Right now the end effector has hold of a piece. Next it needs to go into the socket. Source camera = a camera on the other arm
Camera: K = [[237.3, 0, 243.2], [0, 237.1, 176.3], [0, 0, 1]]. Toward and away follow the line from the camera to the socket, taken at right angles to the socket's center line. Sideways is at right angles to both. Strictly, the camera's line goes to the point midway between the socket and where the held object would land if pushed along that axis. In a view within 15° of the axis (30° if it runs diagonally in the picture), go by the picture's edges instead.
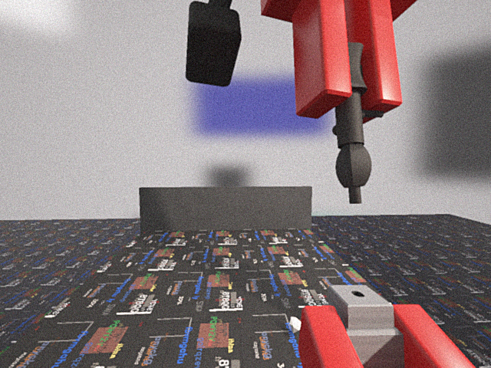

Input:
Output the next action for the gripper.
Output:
Swing the piece's rear end 3 degrees right and 6 degrees toward the camera, pivoting on its tip. Roll it 2 degrees clockwise, as seen from its rear end. Then push it straight in.
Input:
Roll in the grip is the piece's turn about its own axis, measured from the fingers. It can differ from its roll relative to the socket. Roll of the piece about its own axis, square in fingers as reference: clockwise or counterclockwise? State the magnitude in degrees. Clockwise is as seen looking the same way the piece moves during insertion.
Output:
Unclear from this view: probably between 21 degrees clockwise and 11 degrees counterclockwise. I'd look again from closer, or from another side.
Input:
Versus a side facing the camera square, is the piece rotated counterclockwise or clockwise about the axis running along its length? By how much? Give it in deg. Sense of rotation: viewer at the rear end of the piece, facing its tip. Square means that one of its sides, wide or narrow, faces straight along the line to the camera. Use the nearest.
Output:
Hard to tell from this view: somewhere between 5 degrees counterclockwise and 36 degrees counterclockwise. A closer look or another angle would help.
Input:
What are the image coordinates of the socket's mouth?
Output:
[357, 293]
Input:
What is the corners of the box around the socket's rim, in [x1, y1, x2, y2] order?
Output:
[351, 290, 364, 297]
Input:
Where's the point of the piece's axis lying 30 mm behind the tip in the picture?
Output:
[347, 111]
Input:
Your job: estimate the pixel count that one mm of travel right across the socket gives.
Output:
3.8
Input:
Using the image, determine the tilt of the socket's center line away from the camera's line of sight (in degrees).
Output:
69 degrees
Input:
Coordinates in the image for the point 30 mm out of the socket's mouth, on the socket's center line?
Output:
[355, 193]
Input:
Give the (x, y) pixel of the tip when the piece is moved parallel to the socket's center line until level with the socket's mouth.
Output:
[357, 293]
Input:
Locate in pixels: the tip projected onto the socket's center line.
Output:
[355, 203]
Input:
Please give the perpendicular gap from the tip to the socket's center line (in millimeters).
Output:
0.1 mm
